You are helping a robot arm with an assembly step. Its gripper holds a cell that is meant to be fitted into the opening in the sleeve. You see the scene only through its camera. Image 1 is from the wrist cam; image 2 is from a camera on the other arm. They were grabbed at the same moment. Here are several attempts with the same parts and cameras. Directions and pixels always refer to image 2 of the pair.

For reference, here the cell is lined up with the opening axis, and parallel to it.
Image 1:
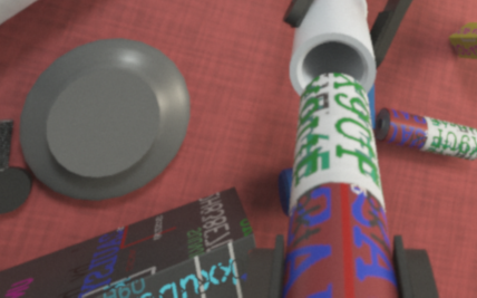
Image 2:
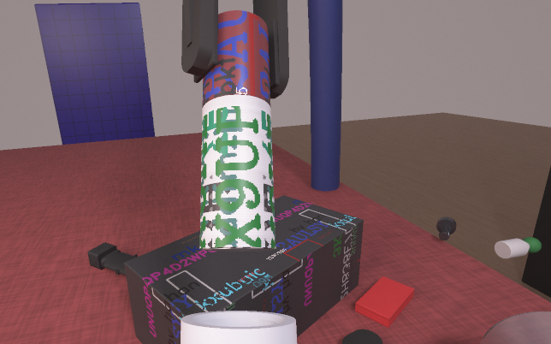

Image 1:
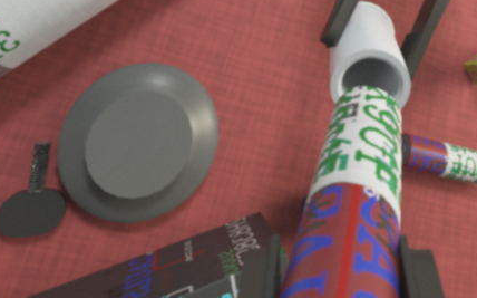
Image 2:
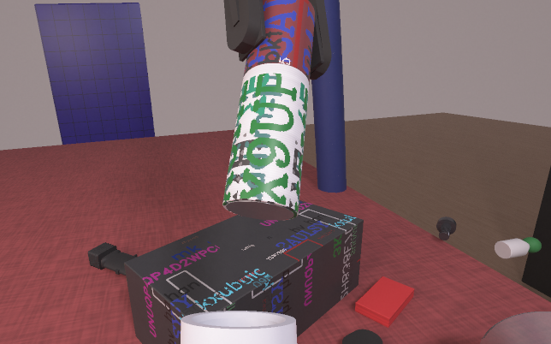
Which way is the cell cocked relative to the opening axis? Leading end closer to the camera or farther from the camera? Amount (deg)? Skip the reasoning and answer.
Closer, 6°
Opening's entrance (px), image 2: (238, 318)

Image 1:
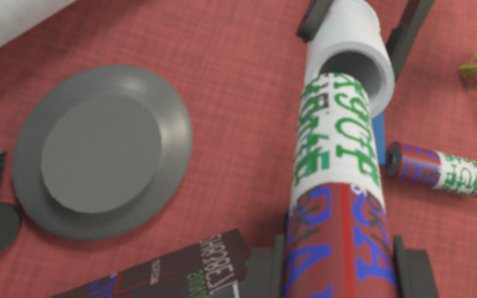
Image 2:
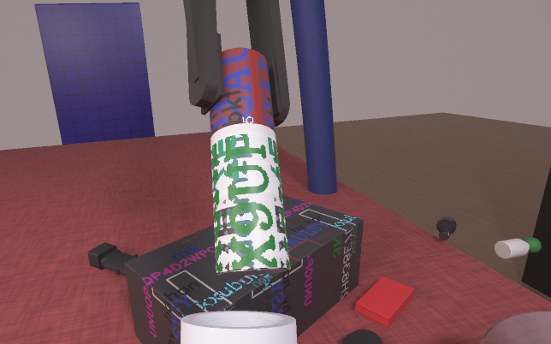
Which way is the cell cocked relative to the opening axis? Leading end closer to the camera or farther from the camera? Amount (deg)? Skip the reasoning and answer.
Closer, 5°
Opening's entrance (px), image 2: (238, 318)
